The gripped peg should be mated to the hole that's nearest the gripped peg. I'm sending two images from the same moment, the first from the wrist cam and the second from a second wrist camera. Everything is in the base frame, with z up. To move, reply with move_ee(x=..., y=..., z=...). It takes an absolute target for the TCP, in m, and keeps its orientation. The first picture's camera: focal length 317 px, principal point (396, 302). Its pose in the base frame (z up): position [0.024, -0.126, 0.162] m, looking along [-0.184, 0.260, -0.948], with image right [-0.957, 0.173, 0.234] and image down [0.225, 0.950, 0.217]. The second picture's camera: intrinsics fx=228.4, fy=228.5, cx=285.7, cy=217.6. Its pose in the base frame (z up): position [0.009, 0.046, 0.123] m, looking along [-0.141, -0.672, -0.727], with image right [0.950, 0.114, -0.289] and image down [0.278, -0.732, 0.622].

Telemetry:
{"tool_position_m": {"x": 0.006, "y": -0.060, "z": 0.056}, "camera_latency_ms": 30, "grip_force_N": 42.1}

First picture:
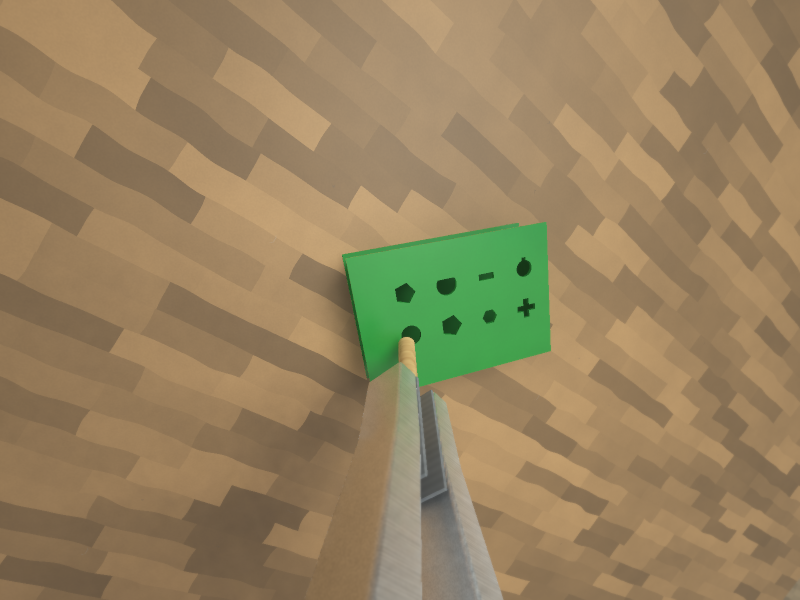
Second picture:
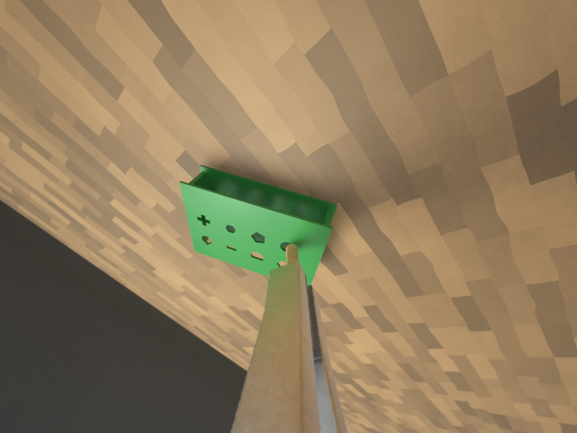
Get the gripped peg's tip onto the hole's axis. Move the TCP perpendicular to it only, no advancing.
move_ee(x=0.003, y=-0.062, z=0.056)

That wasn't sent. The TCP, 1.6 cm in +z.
move_ee(x=0.006, y=-0.060, z=0.072)

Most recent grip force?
42.1 N
